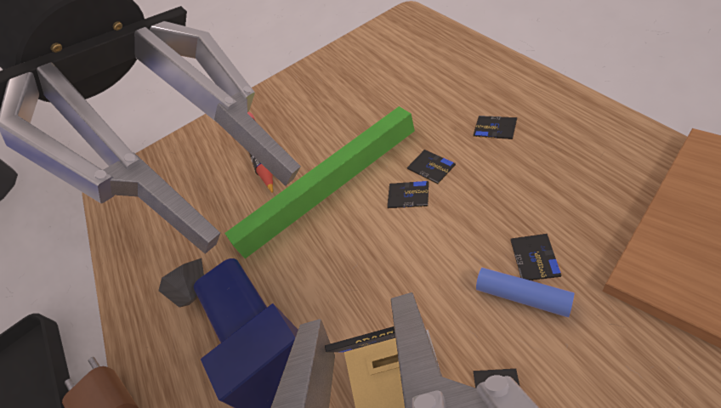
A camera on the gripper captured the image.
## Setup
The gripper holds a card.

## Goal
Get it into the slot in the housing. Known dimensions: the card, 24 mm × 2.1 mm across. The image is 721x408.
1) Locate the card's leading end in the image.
(372, 341)

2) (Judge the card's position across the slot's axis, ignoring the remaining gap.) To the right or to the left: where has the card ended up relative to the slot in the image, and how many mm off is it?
To the right, 2.0 mm

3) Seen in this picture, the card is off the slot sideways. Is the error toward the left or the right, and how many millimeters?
Toward the right, 2.0 mm

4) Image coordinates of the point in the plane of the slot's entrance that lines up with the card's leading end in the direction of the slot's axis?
(397, 360)

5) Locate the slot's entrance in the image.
(394, 358)

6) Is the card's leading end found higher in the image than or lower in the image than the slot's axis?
lower

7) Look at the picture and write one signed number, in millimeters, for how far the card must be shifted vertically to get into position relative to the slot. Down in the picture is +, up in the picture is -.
-0.8 mm

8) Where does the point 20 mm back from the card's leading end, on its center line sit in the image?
(365, 339)

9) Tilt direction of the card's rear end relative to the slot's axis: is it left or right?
right

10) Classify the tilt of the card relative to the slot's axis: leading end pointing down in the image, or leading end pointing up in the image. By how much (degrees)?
6° up

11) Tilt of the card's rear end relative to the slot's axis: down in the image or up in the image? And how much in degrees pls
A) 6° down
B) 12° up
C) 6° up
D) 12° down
A

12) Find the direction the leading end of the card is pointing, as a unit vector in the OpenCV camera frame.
[0.13, 0.34, 0.93]

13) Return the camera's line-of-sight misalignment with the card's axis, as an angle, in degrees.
6

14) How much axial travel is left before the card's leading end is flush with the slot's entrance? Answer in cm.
Hard to tell from nearly end-on: roughly 7.10 to 9.80 cm. A side view would settle it.

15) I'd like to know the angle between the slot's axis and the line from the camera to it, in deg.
9
